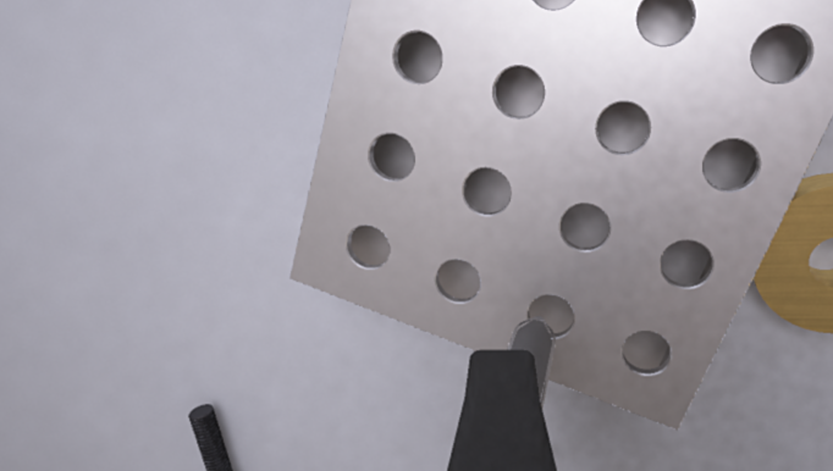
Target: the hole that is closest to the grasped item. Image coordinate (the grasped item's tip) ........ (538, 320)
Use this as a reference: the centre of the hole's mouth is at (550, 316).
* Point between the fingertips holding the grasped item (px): (501, 429)
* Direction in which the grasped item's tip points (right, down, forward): [0.19, -0.28, 0.94]
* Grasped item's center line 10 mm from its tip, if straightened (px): (533, 338)
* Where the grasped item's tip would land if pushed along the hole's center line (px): (542, 308)
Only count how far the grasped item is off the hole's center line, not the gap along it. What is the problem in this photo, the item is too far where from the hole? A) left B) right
A
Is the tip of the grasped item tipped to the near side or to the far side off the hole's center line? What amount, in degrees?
Near side, 2 degrees
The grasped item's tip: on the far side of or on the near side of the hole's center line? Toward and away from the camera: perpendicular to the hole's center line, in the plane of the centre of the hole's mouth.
Near side
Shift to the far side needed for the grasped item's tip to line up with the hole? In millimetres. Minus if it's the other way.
1.7
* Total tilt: 2 degrees
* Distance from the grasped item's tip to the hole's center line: 3.3 mm
